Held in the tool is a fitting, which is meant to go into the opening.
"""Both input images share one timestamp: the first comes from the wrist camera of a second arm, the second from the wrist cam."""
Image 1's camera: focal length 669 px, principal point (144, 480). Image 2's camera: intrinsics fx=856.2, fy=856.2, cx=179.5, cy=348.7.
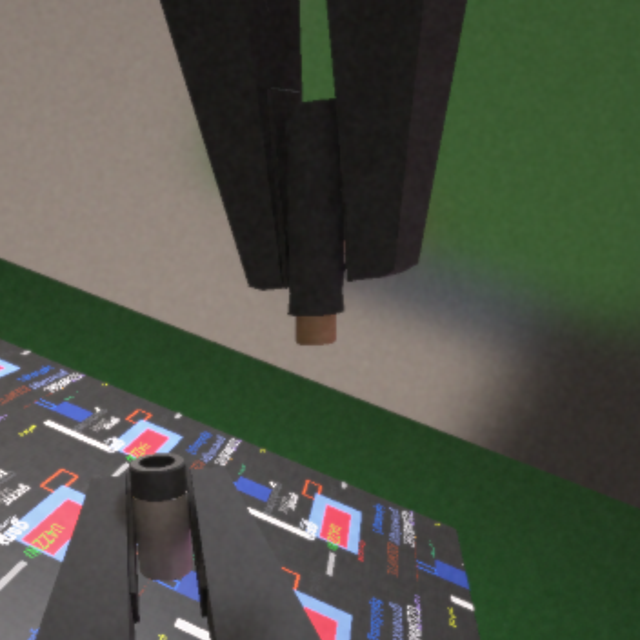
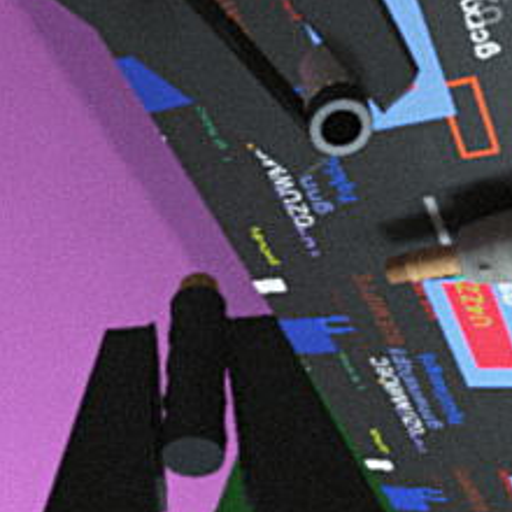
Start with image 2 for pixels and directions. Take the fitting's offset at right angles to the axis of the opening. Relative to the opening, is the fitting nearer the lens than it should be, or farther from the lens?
Farther
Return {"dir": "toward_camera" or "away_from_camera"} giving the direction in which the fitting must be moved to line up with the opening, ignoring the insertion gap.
{"dir": "toward_camera"}
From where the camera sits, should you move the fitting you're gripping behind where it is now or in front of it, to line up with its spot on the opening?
In front
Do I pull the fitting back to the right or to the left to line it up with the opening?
right
